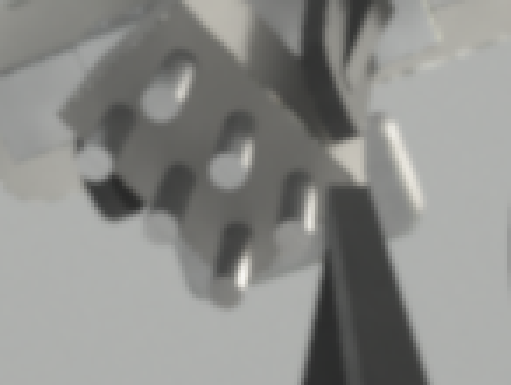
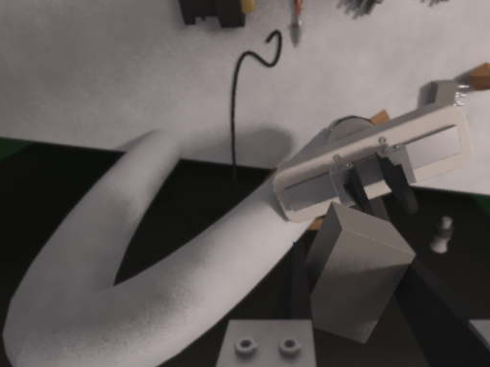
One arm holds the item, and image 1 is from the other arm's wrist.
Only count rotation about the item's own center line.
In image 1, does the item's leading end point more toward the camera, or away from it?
Toward
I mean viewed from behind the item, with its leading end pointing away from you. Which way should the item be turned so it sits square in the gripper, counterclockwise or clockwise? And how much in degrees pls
Counterclockwise, 21°
